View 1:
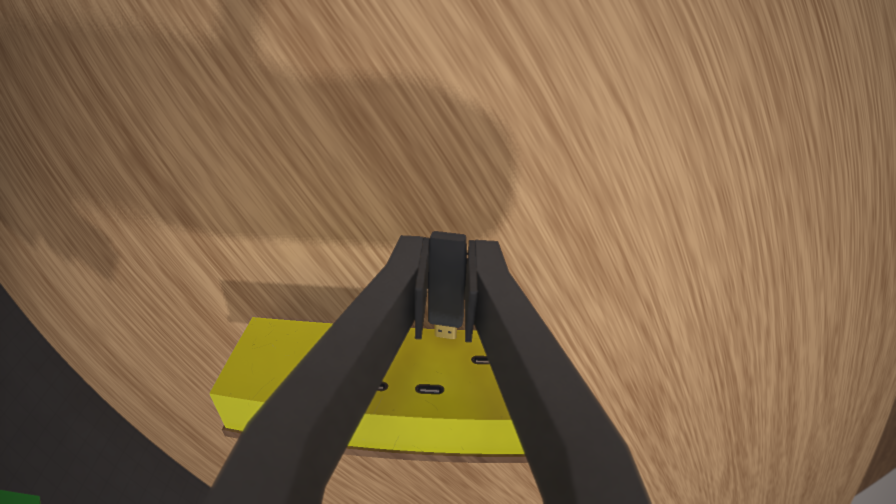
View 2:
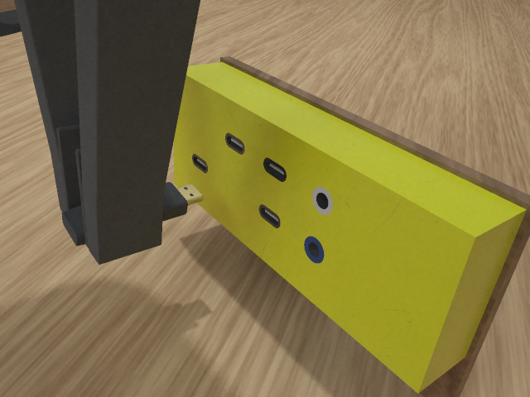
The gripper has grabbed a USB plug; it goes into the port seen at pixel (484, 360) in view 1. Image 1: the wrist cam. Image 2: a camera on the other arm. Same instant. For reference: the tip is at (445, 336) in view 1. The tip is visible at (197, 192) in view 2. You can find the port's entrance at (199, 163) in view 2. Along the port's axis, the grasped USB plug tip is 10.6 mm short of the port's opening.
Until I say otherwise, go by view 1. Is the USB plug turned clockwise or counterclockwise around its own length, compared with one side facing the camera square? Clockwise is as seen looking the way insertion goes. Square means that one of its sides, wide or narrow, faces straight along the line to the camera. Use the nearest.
Clockwise
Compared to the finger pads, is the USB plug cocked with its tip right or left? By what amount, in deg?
2° right
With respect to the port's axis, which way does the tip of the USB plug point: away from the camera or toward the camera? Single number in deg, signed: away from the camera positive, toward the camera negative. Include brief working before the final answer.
If it were straight, the USB plug would be seen about 49° from end-on
It's seen about 49° from end-on
Its back end leans 49 - 49 = 0°
Final answer: 0
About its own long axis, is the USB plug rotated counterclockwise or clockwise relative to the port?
Clockwise
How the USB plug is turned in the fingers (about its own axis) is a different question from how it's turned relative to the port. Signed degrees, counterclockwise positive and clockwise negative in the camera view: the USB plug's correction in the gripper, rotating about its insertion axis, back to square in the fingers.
10°
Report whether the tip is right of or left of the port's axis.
Left
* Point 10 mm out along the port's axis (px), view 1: (486, 340)
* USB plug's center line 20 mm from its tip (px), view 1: (446, 292)
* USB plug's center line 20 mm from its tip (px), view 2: (140, 208)
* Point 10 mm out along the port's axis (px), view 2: (175, 169)
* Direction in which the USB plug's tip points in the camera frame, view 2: [0.78, -0.26, 0.56]
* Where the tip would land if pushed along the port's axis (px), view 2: (223, 184)
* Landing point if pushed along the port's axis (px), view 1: (444, 356)
